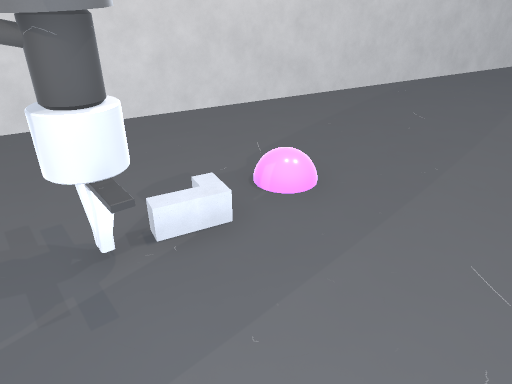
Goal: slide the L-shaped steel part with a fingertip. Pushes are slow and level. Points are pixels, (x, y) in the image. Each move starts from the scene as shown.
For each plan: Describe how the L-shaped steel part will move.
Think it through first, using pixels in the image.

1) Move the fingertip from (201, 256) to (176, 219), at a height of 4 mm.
Center of mass: (195, 205)
Looking along the push, its line passes 18 mm left of the center of mass.
Pushing on the left turns it clockwise.
Answer: It slides, and turns clockwise by about 45° (seen from above).

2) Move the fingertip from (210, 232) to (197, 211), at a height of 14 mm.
Center of mass: (195, 205)
The line of the push goes through the center of mass.
That leaves almost no lever to turn it.
Answer: It slides along with almost no turn.

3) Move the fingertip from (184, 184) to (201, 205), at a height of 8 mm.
Center of mass: (195, 205)
Looking along the push, its line passes 11 mm left of the center of mass.
Pushing on the left turns it clockwise.
Answer: It slides, and turns clockwise by about 20° (seen from above).

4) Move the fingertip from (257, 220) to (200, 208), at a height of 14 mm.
Center of mass: (195, 205)
Looking along the push, its line passes 1 mm right of the center of mass.
The fingertip meets that side 40° from head-on, so it slides along it, and the force ends up right of the center of mass.
That turns it counterclockwise.
Answer: It slides, and turns counterclockwise by about 25° (seen from above).

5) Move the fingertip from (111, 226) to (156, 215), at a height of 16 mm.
Center of mass: (195, 205)
The line of the push goes through the center of mass.
That leaves almost no lever to turn it.
Answer: It slides along with almost no turn.
